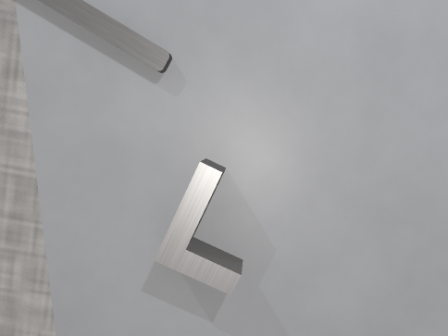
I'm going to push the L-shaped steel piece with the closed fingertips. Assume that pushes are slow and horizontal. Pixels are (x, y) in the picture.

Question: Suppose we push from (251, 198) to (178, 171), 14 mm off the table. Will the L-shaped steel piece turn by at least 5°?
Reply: Yes.
